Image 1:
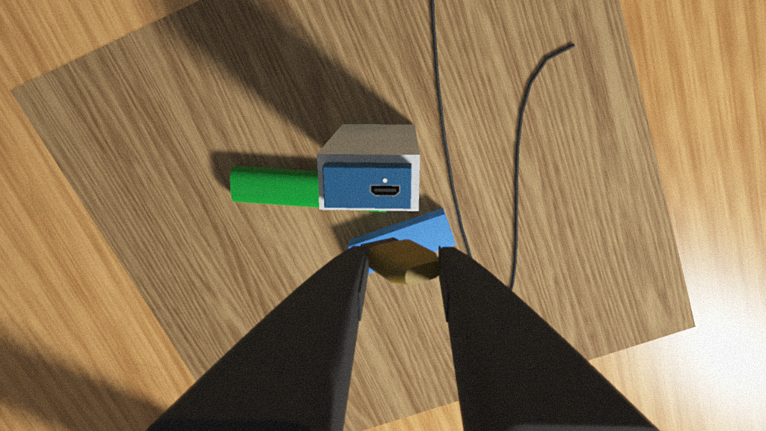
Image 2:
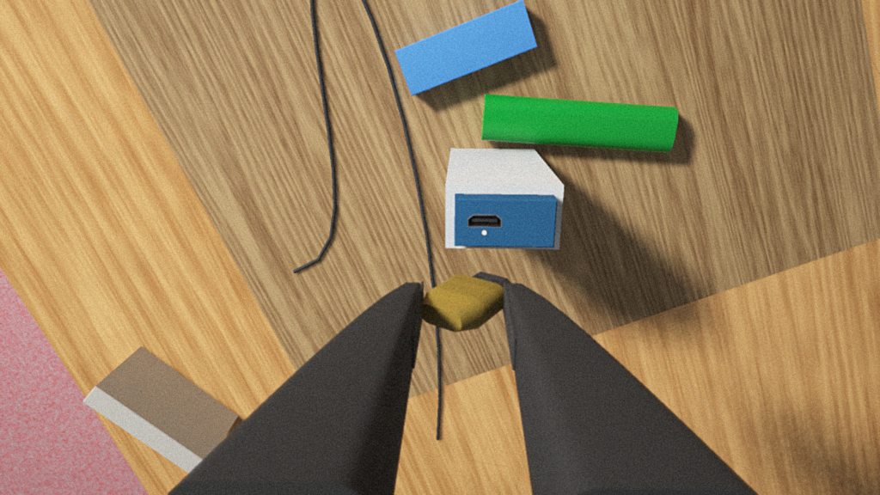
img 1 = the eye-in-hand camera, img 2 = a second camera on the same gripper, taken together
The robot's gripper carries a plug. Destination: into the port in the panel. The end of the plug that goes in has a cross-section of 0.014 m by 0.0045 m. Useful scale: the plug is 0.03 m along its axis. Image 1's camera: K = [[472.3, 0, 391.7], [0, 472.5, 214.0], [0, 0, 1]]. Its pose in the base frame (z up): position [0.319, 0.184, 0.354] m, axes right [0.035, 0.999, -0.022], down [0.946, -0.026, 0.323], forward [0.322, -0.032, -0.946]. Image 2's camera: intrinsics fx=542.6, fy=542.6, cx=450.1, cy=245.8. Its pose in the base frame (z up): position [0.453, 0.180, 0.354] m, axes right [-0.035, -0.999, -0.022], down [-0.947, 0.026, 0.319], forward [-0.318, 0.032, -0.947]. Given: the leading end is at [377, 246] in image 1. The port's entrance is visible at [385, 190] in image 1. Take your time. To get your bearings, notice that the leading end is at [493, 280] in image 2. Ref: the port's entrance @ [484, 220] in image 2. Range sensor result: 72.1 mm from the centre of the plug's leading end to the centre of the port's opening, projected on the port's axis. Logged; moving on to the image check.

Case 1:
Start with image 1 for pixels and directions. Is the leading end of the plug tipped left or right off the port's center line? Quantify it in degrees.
left, 32.3°
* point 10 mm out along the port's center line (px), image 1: [384, 196]
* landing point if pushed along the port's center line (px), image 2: [485, 219]
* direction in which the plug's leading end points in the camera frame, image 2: [0.56, -0.30, 0.77]
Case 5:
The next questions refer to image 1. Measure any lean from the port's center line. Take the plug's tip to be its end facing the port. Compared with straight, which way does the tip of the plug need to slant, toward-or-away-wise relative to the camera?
Toward the camera
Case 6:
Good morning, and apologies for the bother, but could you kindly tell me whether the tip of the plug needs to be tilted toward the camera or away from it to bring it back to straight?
Toward
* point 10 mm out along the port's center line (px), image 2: [485, 227]
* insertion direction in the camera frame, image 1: [0.02, -0.32, 0.95]
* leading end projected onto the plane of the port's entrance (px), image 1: [384, 191]
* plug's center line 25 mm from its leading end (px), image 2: [449, 311]
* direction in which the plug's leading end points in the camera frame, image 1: [-0.53, -0.23, 0.82]
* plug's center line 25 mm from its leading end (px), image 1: [415, 268]
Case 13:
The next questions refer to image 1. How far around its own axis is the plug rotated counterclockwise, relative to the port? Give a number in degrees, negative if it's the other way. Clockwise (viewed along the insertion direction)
+0.3
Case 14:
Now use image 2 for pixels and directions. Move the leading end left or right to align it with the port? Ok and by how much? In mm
0 mm
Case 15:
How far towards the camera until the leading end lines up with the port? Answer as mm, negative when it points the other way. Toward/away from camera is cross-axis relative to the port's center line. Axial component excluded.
-1
